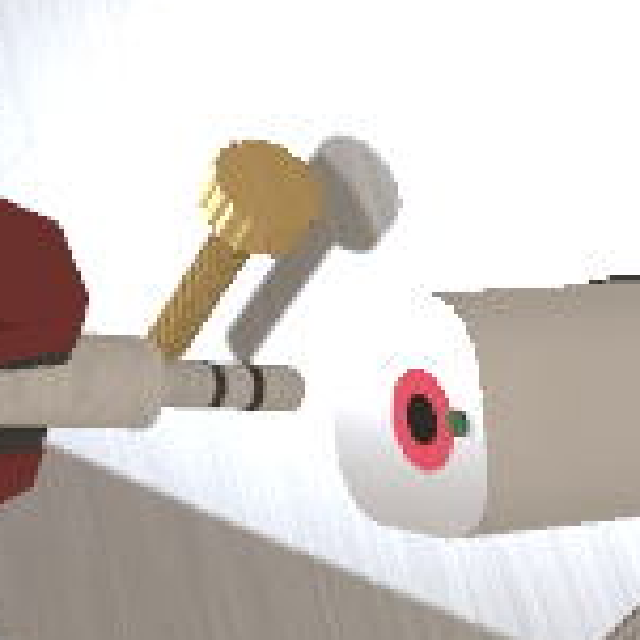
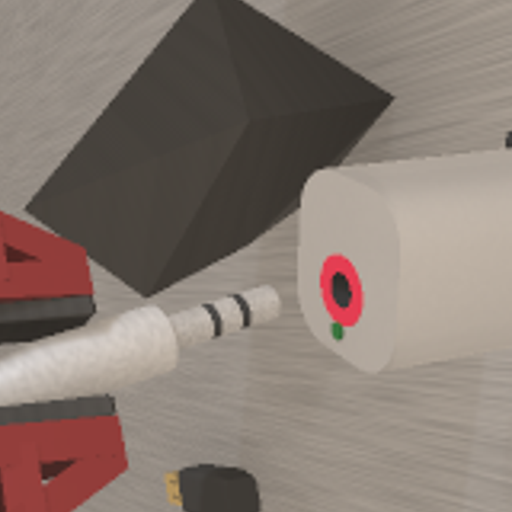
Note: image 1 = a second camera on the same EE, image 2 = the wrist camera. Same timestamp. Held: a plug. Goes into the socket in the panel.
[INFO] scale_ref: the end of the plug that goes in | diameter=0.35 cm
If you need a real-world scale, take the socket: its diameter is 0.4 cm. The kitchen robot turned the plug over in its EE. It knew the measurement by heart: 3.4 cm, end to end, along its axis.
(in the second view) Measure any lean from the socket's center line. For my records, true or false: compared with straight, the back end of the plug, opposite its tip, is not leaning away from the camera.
True

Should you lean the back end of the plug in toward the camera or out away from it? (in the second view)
away

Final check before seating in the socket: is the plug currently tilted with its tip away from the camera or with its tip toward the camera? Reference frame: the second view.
It is tilted with its tip 3° away from the camera.

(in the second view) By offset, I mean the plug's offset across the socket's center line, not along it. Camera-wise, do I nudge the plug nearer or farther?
farther

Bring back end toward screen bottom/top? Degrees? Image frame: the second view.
Toward screen top, 8°

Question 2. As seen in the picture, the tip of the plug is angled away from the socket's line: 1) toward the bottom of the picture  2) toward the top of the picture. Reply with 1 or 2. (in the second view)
2
